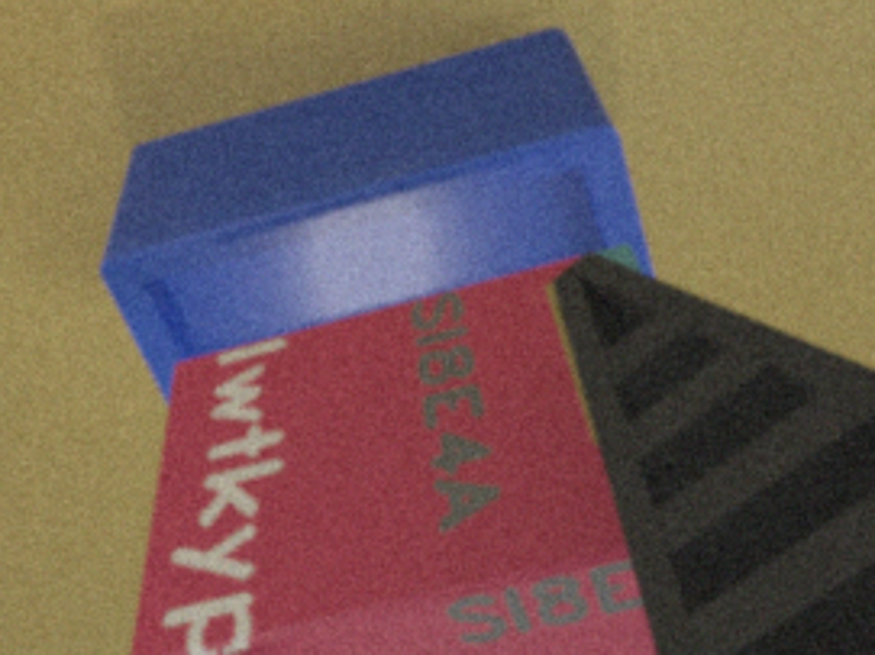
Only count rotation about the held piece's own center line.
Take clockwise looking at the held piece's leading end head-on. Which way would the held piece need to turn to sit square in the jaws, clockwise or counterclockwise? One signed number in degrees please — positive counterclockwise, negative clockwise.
-29
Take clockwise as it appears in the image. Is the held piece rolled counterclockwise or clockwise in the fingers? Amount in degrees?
Clockwise, 29°
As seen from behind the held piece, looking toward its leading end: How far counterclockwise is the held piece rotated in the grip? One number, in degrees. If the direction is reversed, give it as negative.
-29
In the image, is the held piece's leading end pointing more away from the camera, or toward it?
Away
